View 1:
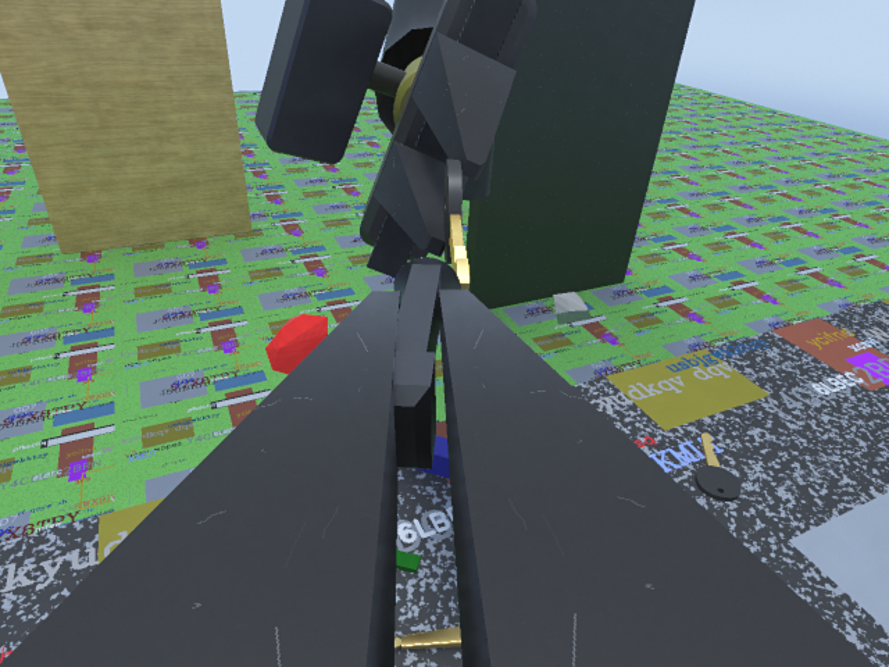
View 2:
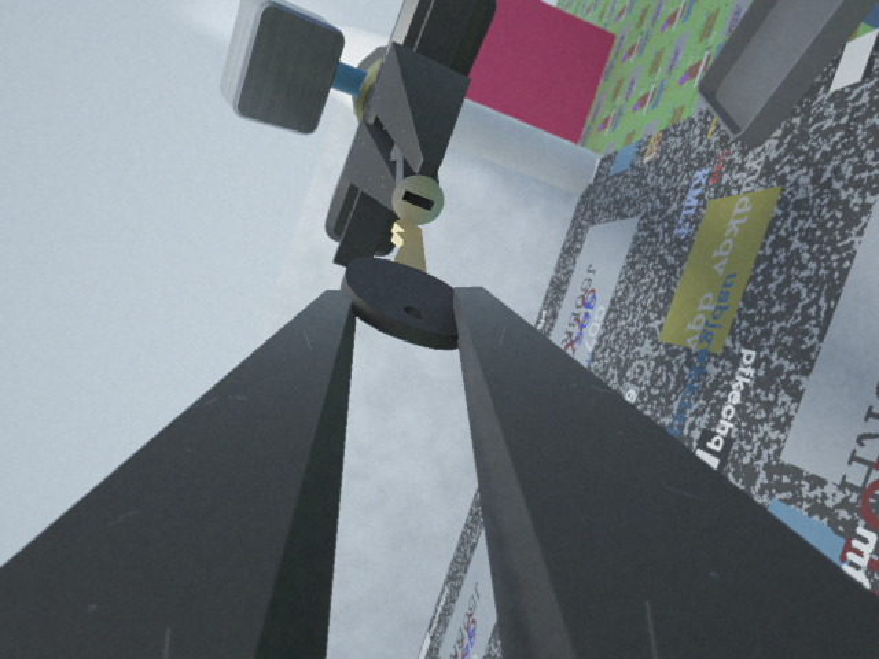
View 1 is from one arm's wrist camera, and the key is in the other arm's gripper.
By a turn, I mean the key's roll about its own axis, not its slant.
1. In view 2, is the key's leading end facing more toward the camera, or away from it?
Away
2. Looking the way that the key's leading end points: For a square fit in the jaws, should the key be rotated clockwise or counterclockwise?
Counterclockwise
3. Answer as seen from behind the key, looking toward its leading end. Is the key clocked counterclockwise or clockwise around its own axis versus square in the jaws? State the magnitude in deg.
Clockwise, 23°
